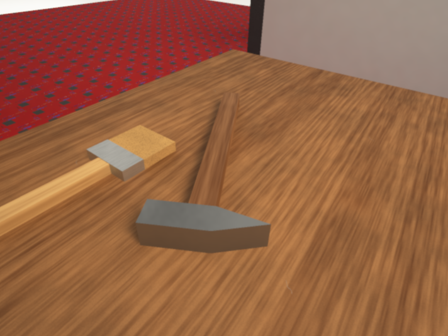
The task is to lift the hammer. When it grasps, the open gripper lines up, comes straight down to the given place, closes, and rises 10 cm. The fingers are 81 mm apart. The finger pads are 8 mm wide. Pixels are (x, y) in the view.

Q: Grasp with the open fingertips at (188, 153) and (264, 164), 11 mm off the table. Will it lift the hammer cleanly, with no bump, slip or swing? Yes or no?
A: No
